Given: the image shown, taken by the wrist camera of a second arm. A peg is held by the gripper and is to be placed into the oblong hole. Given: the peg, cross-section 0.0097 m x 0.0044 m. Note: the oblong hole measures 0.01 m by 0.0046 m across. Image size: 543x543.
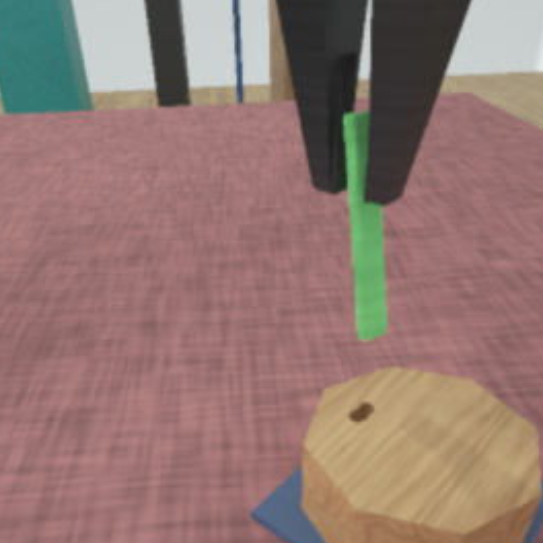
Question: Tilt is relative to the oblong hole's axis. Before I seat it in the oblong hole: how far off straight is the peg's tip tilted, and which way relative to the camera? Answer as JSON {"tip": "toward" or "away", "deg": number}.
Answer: {"tip": "toward", "deg": 11.3}
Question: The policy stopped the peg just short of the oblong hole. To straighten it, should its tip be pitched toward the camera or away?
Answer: Its tip should be pitched away from the camera.
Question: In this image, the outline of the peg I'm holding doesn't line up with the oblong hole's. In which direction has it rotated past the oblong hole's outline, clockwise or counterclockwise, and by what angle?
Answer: Clockwise, 16.6°.
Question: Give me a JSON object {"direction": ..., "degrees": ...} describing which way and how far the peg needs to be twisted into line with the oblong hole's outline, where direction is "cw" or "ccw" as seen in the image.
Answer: {"direction": "ccw", "degrees": 16.6}
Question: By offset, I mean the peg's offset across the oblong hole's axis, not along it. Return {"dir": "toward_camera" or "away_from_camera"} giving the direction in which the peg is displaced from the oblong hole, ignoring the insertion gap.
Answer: {"dir": "away_from_camera"}
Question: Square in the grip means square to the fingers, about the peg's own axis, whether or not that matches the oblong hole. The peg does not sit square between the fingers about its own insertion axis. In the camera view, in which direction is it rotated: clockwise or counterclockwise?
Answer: Clockwise
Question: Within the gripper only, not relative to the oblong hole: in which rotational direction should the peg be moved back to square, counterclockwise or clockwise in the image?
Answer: Counterclockwise
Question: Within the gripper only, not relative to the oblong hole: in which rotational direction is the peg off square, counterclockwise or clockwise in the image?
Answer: Clockwise
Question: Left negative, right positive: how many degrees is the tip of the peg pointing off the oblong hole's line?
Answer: 8.5°
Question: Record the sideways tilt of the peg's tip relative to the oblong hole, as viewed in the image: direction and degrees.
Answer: Right, 8.5°
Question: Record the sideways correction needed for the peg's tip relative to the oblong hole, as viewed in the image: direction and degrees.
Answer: Left, 8.5°
